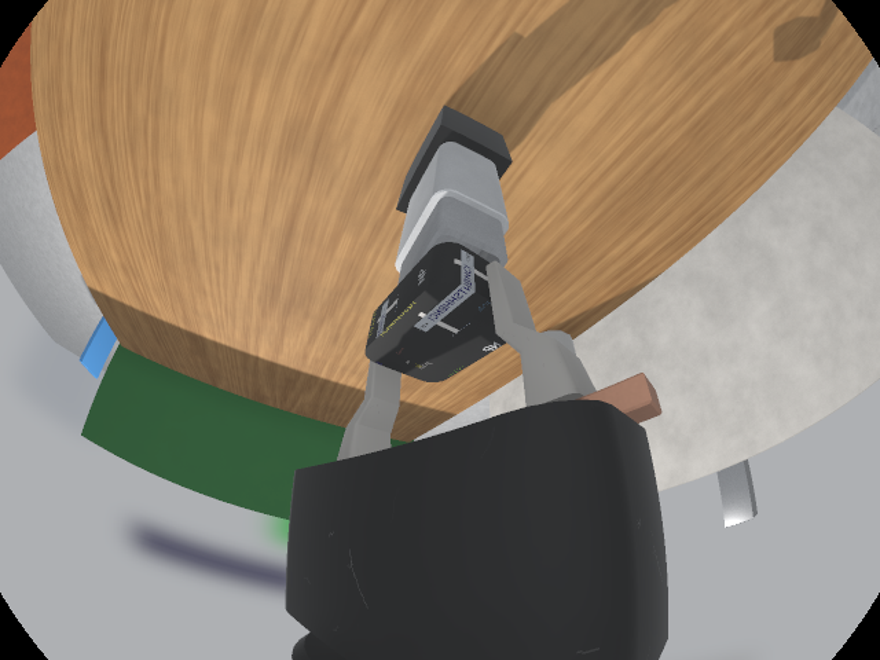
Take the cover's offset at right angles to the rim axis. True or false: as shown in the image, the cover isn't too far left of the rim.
False
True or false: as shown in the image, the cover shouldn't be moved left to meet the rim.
True
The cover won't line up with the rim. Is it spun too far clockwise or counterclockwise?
It's spun 9.2° too far clockwise.
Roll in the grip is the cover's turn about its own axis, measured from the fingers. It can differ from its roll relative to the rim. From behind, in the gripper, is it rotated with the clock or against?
against
